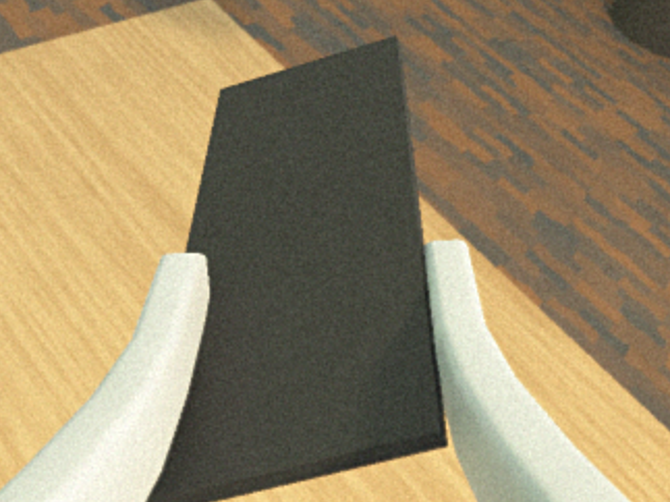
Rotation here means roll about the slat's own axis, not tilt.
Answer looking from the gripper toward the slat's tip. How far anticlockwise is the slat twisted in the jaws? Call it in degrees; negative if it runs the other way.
+17
